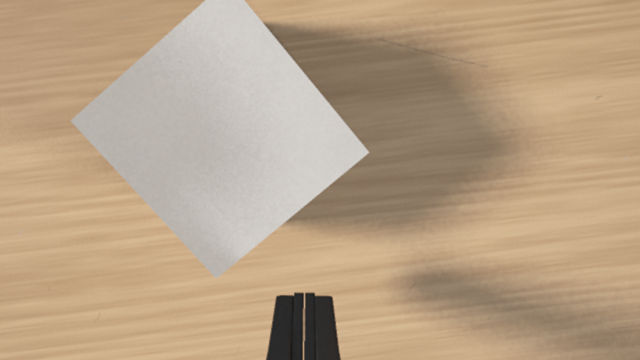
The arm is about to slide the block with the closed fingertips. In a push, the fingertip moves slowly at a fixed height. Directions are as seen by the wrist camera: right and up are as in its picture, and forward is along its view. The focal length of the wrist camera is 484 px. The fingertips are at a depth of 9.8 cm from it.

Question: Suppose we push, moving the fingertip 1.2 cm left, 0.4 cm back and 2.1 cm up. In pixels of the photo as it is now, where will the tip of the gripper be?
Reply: [242, 207]

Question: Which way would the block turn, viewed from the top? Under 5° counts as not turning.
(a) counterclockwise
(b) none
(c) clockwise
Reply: c
